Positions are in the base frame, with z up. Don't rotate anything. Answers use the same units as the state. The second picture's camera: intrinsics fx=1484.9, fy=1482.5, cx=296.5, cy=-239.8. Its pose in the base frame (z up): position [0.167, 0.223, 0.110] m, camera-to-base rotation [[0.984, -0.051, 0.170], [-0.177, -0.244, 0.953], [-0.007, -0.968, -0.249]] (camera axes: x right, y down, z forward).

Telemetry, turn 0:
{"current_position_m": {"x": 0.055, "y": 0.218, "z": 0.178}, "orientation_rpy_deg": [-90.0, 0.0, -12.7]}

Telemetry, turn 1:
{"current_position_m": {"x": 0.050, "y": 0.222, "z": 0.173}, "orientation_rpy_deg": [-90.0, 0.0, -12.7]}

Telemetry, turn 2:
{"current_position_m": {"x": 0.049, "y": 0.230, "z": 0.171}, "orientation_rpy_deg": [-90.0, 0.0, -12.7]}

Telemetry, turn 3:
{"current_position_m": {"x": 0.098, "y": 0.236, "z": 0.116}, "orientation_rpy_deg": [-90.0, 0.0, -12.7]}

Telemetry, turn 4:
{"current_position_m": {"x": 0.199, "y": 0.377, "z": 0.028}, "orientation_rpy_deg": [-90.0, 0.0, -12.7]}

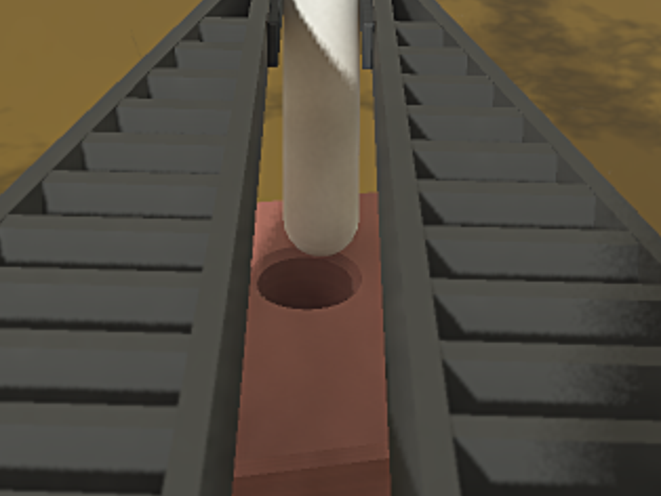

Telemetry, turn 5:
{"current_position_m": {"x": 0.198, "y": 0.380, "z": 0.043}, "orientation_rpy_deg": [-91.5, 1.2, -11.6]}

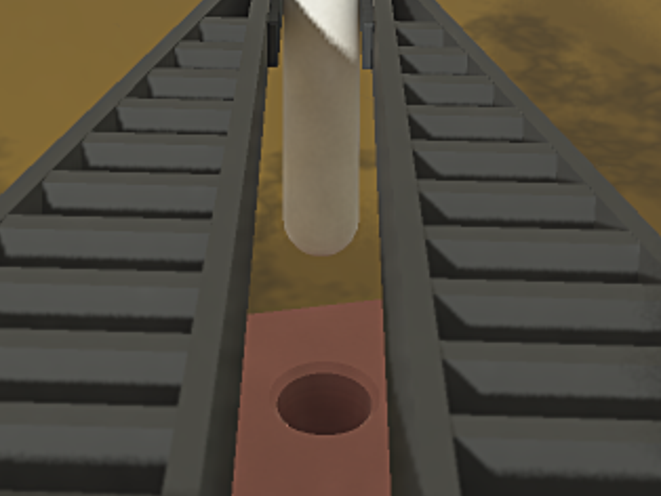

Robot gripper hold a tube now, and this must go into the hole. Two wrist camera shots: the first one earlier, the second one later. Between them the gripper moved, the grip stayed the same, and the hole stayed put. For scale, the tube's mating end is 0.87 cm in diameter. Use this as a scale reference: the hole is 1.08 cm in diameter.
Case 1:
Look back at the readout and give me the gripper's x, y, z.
{"x": 0.198, "y": 0.380, "z": 0.043}

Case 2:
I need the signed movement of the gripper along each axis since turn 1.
{"x": 0.148, "y": 0.158, "z": -0.130}
